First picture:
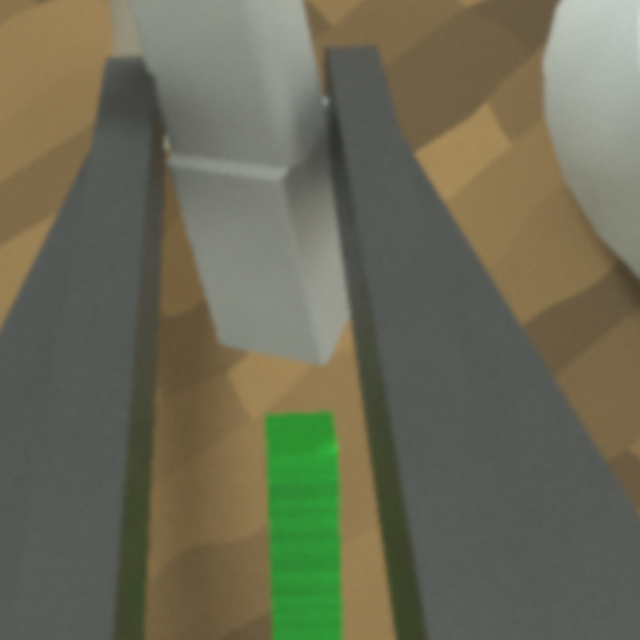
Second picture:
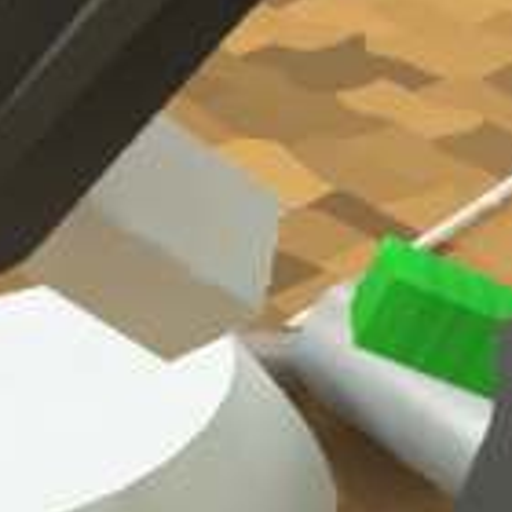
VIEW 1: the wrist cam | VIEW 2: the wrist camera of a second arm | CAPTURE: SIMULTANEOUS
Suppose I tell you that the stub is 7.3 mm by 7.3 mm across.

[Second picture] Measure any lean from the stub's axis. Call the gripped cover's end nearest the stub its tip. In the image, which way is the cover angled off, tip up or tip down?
Tip down
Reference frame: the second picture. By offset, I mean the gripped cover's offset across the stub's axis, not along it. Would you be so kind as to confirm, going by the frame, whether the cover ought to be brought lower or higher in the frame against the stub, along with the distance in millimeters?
Higher, 4.1 mm
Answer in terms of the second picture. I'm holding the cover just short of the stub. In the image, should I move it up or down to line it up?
up
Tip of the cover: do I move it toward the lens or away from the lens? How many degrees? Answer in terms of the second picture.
Toward the lens, 16°
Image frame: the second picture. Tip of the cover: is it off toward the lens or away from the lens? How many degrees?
Away from the lens, 16°
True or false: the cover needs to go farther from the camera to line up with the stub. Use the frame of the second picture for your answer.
False
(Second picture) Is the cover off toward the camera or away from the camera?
away from the camera
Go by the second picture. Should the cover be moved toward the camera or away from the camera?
toward the camera
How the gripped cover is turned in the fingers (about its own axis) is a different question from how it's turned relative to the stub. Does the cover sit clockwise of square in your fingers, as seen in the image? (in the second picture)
Yes
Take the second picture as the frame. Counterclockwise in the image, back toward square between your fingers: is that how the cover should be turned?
Yes
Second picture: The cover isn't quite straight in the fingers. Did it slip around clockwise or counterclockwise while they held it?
It slipped around clockwise, 26 degrees.
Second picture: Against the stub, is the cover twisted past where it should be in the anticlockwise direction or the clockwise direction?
clockwise
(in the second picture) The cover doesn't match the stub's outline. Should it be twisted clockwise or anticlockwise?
anticlockwise
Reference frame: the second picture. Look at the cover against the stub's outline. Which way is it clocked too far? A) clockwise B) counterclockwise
A
